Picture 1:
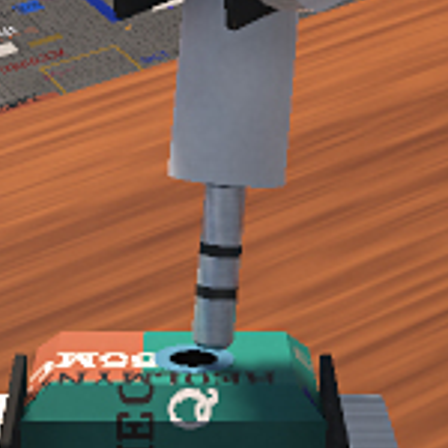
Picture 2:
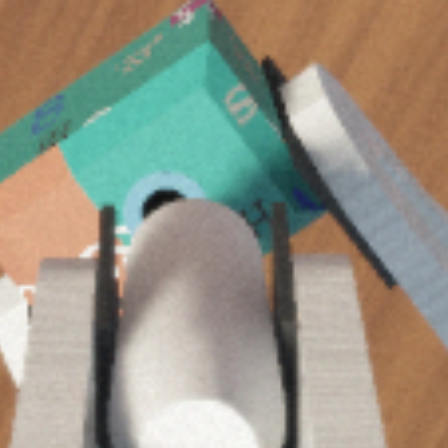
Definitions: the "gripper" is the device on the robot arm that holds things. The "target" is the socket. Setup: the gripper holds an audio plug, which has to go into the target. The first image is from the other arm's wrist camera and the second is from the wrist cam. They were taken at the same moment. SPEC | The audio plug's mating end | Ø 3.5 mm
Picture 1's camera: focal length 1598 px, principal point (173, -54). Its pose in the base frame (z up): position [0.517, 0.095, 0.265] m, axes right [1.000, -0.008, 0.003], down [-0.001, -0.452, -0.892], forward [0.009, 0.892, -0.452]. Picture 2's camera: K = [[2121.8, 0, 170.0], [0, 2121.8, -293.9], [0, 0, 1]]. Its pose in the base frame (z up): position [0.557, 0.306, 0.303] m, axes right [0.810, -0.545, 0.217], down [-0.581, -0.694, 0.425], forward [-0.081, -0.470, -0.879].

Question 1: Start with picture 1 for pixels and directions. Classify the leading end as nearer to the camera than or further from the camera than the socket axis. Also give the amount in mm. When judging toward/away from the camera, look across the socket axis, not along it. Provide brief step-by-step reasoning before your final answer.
Picture 1: leading end at (212, 347), socket at (193, 358)
Picture 2: leading end at (193, 224), socket at (166, 213)
Let g be the gap along the axis, d the offset away from picture 1's camera, and s the offset to the right in picture 1
s ≈ 1.6 mm
In picture 1 it looks 1.0 mm out along the axis: 0.94 g + 0.34 d = 1.0
In picture 2 it looks 0.8 mm out along the axis: 0.36 g - 0.77 d - 0.53 s = 0.8
Solving: g = 1.6 mm, d = -1.4 mm
Final answer: Nearer, 1.4 mm

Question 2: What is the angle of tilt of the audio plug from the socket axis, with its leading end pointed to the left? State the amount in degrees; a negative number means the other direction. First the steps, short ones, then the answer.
Leading end at (212, 347)
20 mm back along its center line: (232, 108)
If it were straight, that would be at (212, 111)
The difference has a component of 20.1 px to the right
At about 11.98 px/mm, that's 20.1 / 11.98 = 1.7 mm
Its back end leans asin(1.7 / 20) = 5° that way, so its leading end points to the left
Final answer: 5

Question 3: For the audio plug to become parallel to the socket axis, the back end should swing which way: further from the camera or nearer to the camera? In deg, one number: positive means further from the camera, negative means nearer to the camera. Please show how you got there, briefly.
If it were straight, the audio plug would be seen about 71° from end-on
It's seen about 79° from end-on
Its back end leans 79 - 71 = 8° further from the camera, so its leading end points nearer to the camera
Final answer: -8

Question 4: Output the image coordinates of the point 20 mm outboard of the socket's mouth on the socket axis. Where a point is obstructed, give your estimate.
(193, 126)

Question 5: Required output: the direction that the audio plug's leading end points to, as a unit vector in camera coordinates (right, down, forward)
[-0.09, 1.00, -0.04]

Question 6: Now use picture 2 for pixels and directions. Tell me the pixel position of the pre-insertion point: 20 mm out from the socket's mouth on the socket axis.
(166, 320)

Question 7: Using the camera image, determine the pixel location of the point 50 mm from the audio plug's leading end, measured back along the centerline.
(197, 427)

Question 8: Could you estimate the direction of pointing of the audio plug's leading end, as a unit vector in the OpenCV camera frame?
[0.01, 0.02, 1.00]

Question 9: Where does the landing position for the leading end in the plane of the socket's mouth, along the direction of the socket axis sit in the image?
(193, 216)

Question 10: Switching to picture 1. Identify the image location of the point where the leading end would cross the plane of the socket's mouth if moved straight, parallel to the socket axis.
(212, 364)

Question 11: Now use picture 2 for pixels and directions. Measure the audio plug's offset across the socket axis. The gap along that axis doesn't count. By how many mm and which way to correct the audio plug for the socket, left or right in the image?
2.1 mm left
